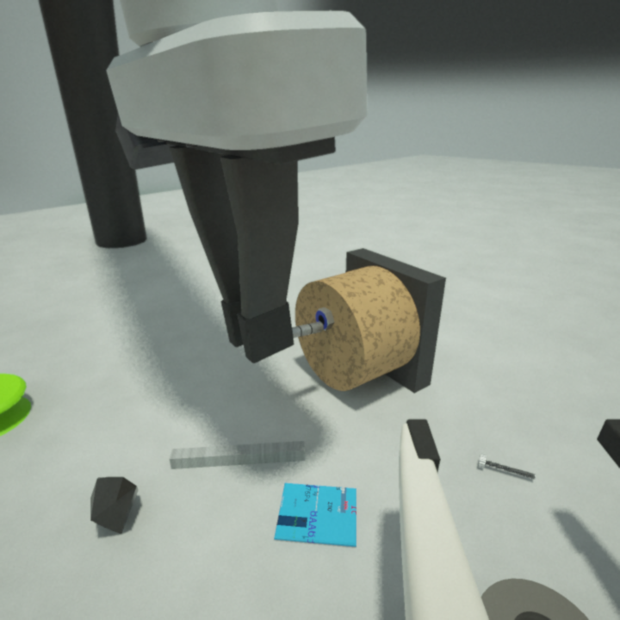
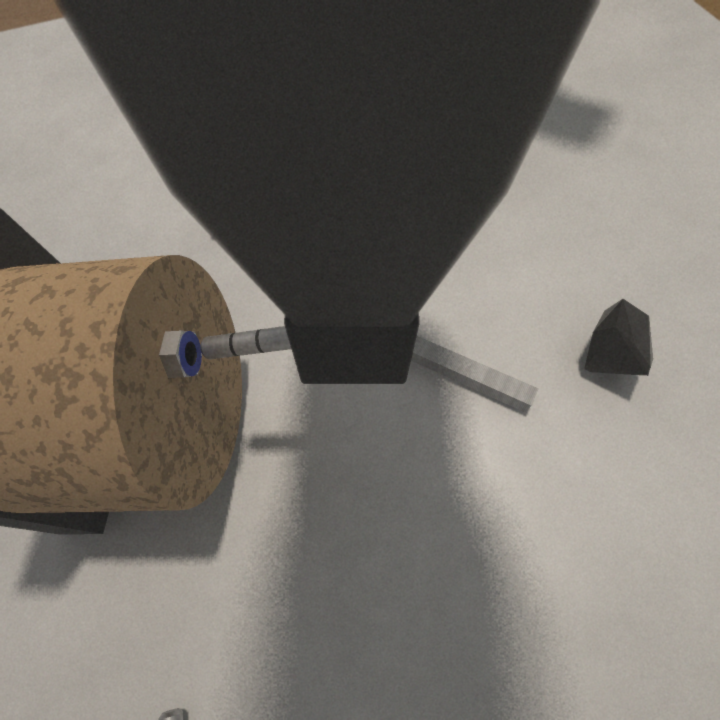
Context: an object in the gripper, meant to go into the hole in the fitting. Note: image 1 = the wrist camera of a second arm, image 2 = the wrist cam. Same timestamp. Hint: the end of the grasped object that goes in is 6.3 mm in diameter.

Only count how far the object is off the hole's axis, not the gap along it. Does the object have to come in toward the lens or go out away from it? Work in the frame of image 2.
in
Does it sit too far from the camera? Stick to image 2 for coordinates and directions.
Yes.
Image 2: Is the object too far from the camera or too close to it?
Too far from the camera, by 3.8 mm.
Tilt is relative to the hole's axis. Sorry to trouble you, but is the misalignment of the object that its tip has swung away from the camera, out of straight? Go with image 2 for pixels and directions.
Yes
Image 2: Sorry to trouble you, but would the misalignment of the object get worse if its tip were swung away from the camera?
Yes
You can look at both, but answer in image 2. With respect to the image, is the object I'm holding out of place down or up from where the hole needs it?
up
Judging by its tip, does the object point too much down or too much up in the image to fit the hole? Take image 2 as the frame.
down
